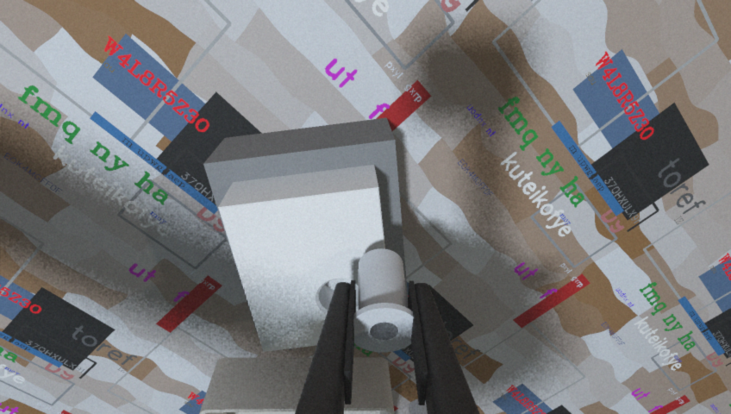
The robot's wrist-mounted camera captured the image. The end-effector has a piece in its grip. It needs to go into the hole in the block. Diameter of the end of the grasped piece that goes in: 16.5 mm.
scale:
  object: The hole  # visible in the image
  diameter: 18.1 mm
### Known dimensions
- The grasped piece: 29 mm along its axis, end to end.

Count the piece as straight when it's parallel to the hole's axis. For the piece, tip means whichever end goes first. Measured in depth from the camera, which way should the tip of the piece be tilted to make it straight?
Away from the camera
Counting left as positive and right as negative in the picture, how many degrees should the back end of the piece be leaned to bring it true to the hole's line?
-3.0°
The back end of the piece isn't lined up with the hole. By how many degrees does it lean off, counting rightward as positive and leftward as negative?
-3.0°
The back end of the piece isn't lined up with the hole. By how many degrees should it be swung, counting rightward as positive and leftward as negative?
+3.0°
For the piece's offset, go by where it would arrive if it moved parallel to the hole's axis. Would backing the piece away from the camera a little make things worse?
No
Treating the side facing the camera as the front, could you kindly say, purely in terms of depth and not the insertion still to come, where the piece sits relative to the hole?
In front of it
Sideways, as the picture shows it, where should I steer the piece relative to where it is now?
Further left
